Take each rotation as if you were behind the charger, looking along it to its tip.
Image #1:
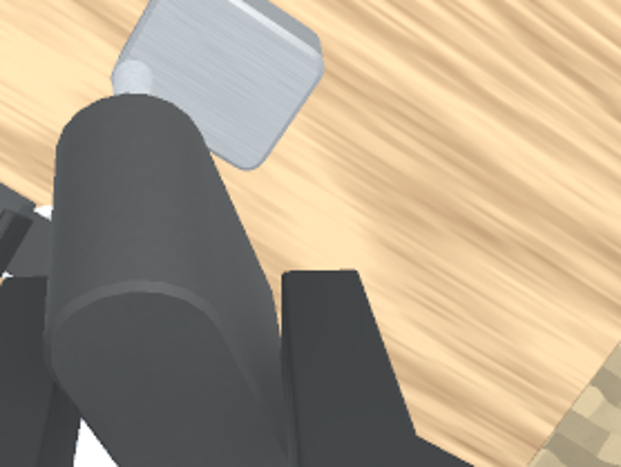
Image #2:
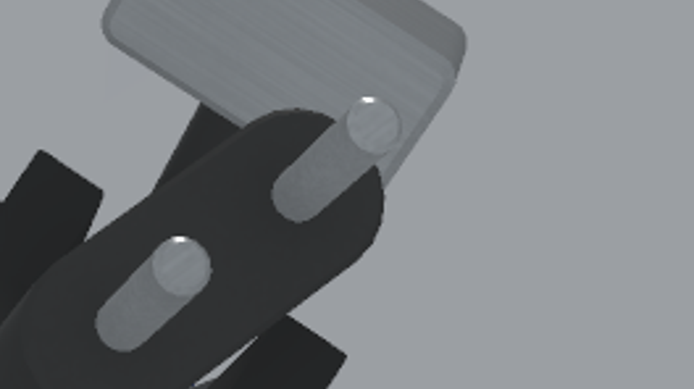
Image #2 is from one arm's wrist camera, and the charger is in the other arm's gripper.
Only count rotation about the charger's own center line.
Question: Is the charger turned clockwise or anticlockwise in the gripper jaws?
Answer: anticlockwise

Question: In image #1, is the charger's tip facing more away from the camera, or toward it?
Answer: away

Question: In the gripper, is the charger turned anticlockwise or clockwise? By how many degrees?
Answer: 19 degrees anticlockwise
